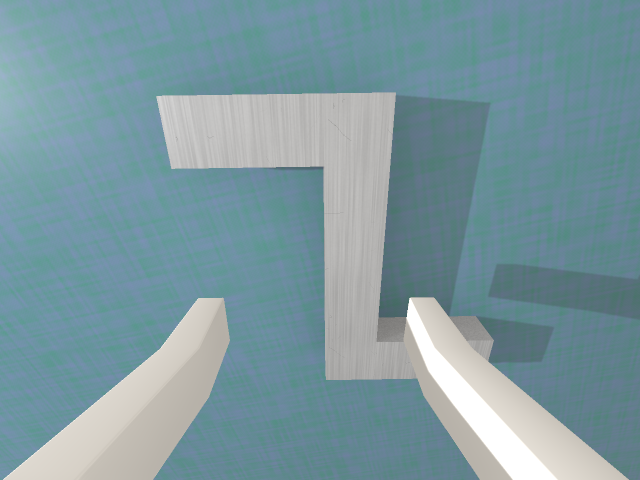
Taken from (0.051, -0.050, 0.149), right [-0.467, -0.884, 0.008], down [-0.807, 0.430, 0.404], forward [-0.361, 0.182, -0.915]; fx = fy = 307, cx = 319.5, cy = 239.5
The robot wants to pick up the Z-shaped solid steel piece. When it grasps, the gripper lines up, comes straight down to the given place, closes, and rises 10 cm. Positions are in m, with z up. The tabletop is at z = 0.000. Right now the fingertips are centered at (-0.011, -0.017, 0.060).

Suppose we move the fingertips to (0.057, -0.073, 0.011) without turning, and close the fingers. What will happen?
The fingers miss it, and close on air.

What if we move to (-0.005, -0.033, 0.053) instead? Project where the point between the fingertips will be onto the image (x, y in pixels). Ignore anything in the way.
(347, 278)

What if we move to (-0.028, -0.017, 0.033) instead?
(334, 307)
